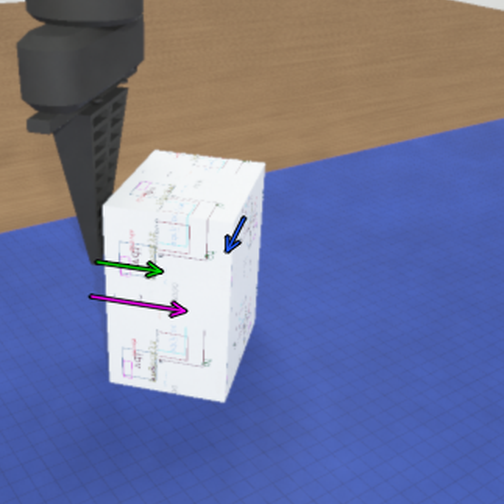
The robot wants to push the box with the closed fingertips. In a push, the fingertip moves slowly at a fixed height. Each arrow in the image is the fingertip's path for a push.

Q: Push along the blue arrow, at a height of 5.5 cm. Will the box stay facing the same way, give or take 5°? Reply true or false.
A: false
